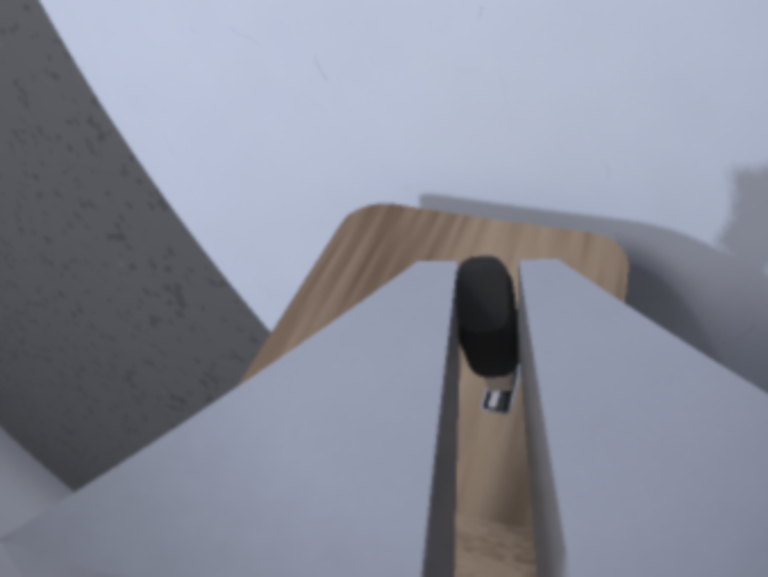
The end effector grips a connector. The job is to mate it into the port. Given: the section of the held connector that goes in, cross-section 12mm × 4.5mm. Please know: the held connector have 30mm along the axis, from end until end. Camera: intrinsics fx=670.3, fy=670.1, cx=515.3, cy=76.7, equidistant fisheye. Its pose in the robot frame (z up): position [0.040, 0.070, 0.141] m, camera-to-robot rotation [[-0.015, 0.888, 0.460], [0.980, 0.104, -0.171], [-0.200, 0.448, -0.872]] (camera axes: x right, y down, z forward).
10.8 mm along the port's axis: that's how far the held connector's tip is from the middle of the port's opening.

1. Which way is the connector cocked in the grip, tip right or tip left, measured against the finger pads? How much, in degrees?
Right, 5 degrees
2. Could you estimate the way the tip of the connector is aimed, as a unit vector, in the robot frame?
[0.94, 0.01, -0.33]
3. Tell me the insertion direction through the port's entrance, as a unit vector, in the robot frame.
[1.00, 0.00, 0.00]
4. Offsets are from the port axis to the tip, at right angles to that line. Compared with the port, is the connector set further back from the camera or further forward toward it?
Further forward
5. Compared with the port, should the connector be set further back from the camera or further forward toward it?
Further back
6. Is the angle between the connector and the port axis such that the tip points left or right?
Right
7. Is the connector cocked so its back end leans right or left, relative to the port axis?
Left
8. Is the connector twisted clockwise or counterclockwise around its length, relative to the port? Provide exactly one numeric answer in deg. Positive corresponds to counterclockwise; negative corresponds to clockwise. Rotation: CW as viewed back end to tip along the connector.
14
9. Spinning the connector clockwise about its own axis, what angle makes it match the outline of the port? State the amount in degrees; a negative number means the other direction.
14
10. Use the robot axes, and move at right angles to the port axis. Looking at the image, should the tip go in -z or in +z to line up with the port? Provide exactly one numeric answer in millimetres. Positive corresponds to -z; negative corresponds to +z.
2
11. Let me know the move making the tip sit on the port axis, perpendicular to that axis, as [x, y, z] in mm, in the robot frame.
[0.0, 0.0, -2.2]
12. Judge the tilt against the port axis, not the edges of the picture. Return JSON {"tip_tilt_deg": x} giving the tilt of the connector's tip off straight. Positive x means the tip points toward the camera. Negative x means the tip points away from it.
{"tip_tilt_deg": -19}
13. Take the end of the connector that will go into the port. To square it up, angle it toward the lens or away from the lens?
Toward the lens
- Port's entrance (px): (501, 385)
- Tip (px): (499, 360)
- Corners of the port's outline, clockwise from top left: (496, 360), (520, 364), (507, 413), (482, 408)
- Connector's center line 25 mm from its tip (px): (485, 306)
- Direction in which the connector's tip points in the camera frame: [0.06, 0.69, 0.72]
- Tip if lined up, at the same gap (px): (501, 352)
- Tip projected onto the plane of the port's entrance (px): (499, 394)
